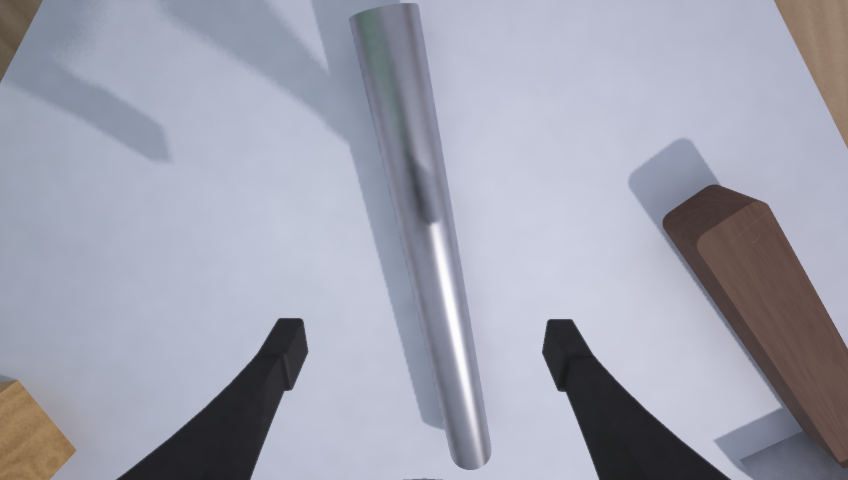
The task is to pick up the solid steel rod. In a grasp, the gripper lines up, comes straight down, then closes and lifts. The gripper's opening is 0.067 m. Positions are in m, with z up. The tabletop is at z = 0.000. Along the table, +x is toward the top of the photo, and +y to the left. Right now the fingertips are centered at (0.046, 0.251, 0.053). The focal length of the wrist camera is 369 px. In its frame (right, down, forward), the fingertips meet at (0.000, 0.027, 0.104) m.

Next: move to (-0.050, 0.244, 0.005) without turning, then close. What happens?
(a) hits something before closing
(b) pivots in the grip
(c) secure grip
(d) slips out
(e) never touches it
b

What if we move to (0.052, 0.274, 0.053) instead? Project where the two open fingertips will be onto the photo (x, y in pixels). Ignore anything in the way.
(220, 318) and (463, 318)

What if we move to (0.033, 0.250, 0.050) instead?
(316, 363) and (536, 364)

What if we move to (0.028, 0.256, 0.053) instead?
(297, 385) and (518, 386)

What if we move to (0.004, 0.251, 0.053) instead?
(323, 438) and (526, 439)

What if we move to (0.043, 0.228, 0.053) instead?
(386, 345) and (621, 346)

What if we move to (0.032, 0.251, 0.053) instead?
(312, 373) and (537, 374)

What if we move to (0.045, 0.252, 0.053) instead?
(302, 339) and (538, 340)
